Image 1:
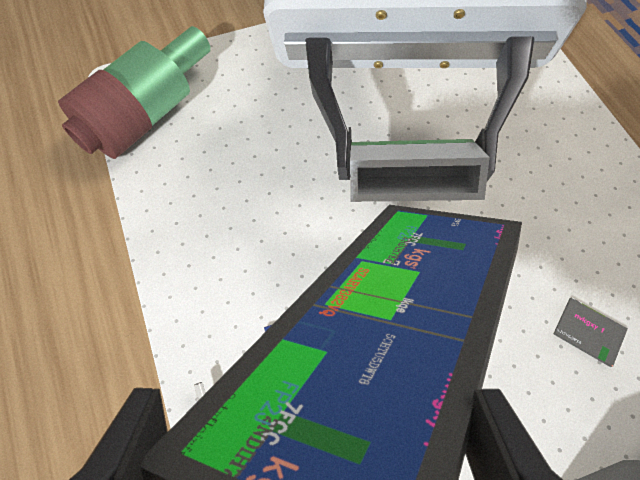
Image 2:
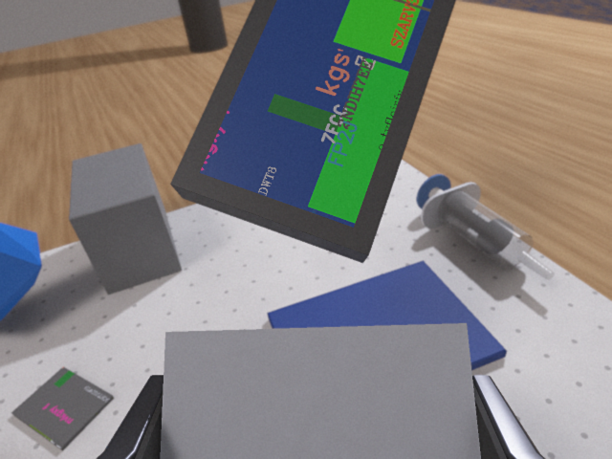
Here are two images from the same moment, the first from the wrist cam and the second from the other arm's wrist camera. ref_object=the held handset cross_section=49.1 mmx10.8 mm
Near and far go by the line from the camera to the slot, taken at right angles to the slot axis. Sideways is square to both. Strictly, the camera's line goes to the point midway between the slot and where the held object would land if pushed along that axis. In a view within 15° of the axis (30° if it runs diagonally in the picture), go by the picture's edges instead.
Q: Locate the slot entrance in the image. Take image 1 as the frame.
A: x=417, y=180
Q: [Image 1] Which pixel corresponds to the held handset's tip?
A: x=450, y=225
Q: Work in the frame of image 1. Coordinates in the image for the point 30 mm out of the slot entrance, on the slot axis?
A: x=427, y=205
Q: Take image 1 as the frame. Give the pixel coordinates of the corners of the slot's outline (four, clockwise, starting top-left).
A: x=357, y=167, x=480, y=165, x=477, y=193, x=357, y=194
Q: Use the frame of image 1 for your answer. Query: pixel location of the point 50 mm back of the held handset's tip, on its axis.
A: x=413, y=288
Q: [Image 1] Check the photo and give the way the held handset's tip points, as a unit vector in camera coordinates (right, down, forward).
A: [0.44, -0.40, 0.80]
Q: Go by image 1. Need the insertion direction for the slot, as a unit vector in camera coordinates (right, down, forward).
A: [0.08, -0.43, 0.90]
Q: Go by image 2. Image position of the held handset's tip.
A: x=269, y=225
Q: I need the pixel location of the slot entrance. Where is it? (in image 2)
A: x=315, y=328
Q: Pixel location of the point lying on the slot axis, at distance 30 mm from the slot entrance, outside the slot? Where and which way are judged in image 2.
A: x=311, y=191
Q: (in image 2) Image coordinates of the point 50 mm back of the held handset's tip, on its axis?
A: x=338, y=53
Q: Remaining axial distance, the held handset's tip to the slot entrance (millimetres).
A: 25.0 mm
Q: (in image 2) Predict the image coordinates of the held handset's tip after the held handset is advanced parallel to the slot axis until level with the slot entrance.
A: x=270, y=331
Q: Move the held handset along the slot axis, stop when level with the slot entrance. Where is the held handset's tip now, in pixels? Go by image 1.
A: x=440, y=202
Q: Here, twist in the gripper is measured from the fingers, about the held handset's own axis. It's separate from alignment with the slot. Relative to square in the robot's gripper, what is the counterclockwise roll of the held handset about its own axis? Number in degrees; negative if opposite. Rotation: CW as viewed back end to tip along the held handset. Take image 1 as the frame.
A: 2.7
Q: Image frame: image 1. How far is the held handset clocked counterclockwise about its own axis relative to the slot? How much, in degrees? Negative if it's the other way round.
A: -0.4
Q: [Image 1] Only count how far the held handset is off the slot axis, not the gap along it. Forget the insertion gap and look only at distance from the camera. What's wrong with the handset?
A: Too far from the camera.
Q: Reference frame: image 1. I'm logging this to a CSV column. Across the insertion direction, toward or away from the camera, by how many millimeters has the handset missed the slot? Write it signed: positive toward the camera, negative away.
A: -13.2
